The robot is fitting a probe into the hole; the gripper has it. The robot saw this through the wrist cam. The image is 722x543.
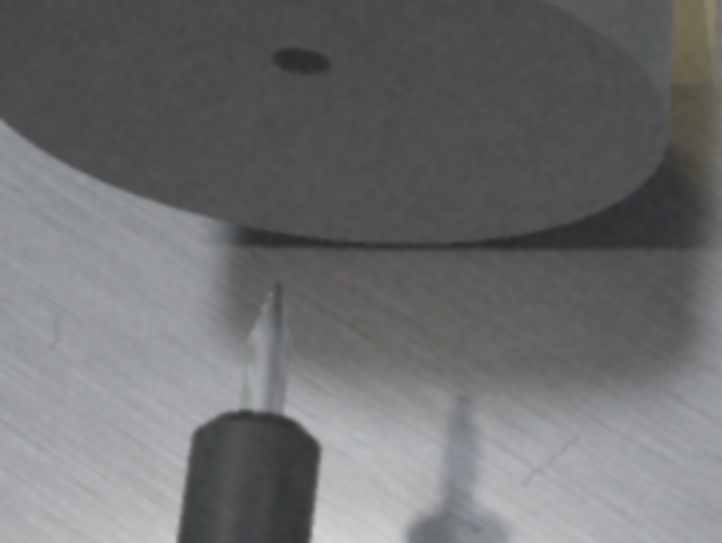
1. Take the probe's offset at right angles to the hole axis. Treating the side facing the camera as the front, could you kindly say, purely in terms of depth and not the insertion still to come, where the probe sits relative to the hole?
Behind it

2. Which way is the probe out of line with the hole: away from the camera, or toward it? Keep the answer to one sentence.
It is out of line away from the camera.

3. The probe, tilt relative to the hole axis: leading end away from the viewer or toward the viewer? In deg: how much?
4° away
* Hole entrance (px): (301, 62)
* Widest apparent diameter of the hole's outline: 60 px
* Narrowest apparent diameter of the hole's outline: 26 px
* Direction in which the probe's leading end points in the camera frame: [0.01, -0.93, 0.36]
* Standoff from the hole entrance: 2.08 cm
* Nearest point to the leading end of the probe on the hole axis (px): (282, 243)
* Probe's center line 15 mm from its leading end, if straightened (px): (264, 413)
